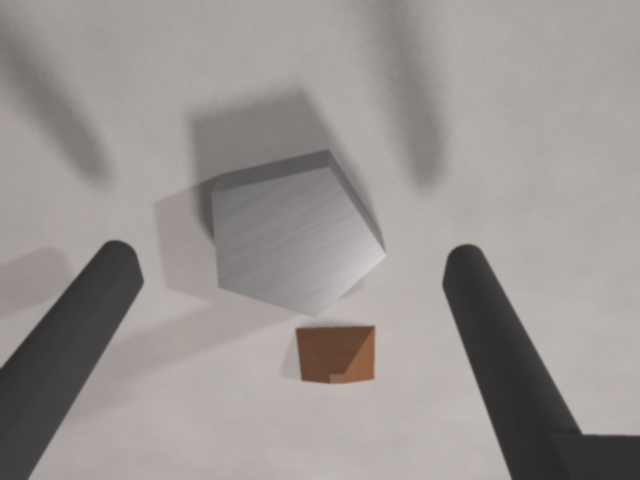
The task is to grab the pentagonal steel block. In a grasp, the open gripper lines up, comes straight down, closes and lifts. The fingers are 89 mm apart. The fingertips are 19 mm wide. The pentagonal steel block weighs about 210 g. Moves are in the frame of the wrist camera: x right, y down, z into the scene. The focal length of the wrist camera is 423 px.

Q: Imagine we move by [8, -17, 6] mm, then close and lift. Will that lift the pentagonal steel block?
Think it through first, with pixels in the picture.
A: Open fingertips: [175, 209] and [465, 212]
Their height above the table: 5 mm
Way in: clear.
The fingers overlap it by 9 mm from their tips.
Width at the pads: 47 mm
Once gripped, the pads press on it about 20° from head-on.
Weight: about 210 g
Center of mass: [293, 237], 8 mm horizontally from the middle of where it's gripped
The pads can hold that.
Answer: Yes.
